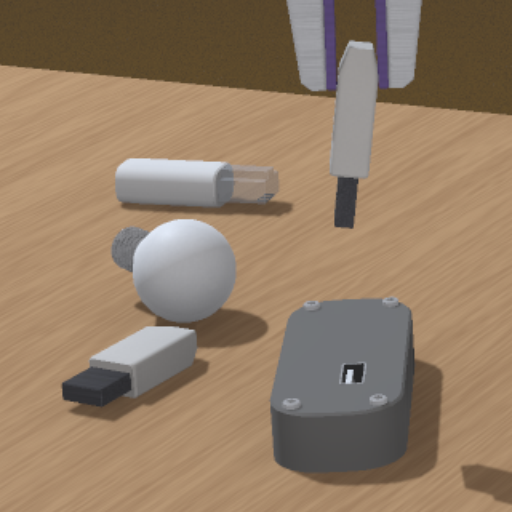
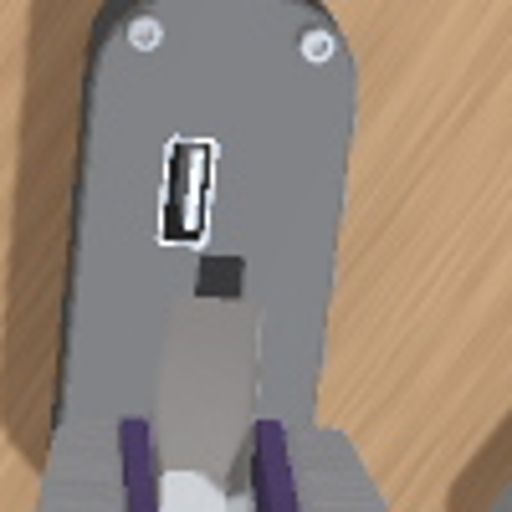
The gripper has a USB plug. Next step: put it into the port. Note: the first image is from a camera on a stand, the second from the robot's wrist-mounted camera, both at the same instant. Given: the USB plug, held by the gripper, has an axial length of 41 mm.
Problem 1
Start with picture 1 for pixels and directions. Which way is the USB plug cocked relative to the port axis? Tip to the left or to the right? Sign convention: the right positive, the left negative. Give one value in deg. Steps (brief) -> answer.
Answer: Tip at (343, 221)
30 mm back along its center line: (356, 94)
If it were straight, that would be at (335, 96)
The difference has a component of 20.4 px to the right
At about 4.39 px/mm, that's 20.4 / 4.39 = 4.6 mm
Its back end leans asin(4.6 / 30) = 9° that way, so its tip points to the left
Answer: -9
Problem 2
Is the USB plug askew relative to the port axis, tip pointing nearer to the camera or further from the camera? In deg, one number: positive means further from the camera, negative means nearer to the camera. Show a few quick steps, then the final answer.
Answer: If it were straight, the USB plug would be seen about 72° from end-on
It's seen about 76° from end-on
Its back end leans 76 - 72 = 4° further from the camera, so its tip points nearer to the camera
Answer: -4
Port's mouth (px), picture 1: (352, 373)
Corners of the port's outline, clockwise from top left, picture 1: (344, 364), (364, 363), (361, 382), (340, 383)
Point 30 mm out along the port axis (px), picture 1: (345, 251)
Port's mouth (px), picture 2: (187, 192)
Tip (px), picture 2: (219, 309)
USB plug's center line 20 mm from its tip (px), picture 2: (207, 400)
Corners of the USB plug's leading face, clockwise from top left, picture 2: (200, 253), (245, 256), (238, 364), (194, 360)
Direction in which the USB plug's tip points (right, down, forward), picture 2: [0.14, -0.38, 0.91]
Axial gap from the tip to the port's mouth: 37.2 mm
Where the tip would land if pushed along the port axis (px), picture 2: (186, 191)
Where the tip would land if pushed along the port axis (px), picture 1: (353, 373)
